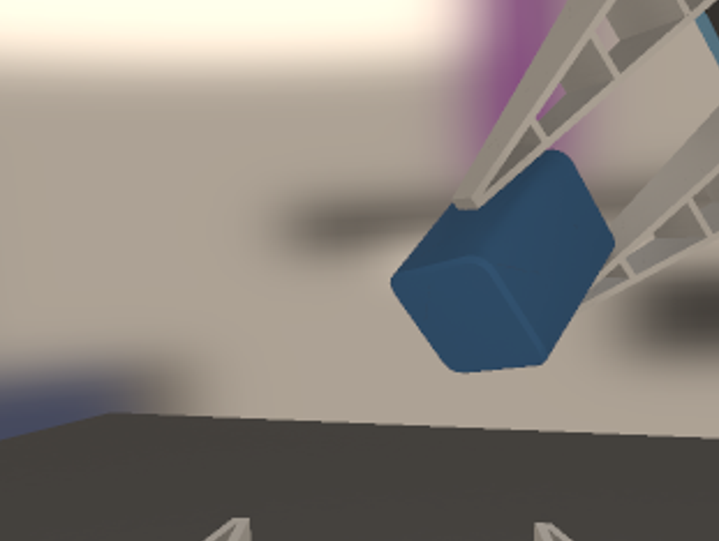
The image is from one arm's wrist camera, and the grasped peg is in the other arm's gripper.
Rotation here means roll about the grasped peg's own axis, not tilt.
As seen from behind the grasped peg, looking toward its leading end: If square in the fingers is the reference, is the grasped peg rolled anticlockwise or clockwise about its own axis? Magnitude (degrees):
anticlockwise, 4 deg
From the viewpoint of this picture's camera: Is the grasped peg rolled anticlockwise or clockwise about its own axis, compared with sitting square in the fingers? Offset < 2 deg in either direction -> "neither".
clockwise
